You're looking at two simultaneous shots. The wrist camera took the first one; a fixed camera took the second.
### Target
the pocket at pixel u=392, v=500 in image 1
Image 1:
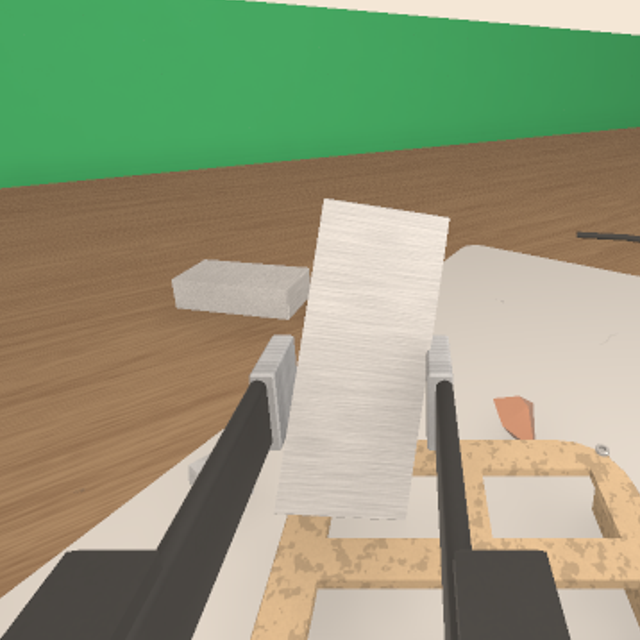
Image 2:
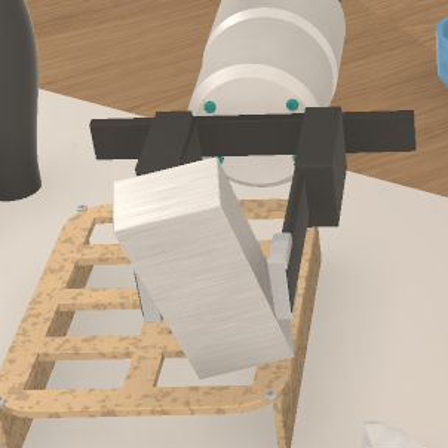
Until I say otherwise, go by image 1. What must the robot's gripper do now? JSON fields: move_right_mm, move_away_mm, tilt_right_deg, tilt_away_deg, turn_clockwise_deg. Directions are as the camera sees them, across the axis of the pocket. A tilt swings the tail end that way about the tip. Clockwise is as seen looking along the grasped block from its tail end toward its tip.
{"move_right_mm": 15.1, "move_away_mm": 1.4, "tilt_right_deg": -11, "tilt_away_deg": -18, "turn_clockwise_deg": 7}

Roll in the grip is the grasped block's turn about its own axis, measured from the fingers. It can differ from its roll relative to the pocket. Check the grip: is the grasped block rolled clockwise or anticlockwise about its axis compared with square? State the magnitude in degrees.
Anticlockwise, 9°
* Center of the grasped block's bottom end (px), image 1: [341, 493]
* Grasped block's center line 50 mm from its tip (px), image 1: [367, 326]
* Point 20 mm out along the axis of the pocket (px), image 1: [390, 449]
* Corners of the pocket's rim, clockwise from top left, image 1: [339, 468], [448, 468], [454, 537], [325, 537]
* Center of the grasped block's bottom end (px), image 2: [245, 344]
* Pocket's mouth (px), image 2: [207, 367]
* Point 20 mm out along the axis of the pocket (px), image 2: [199, 323]
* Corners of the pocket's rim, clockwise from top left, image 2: [163, 350], [260, 348], [252, 385], [152, 387]
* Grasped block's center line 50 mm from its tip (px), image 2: [201, 261]
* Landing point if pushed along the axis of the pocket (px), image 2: [247, 360]
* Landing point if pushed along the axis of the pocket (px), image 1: [343, 511]

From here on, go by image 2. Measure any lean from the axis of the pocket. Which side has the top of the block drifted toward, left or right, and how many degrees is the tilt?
Left, 13°

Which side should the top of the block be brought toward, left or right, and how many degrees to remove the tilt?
Right, 13°
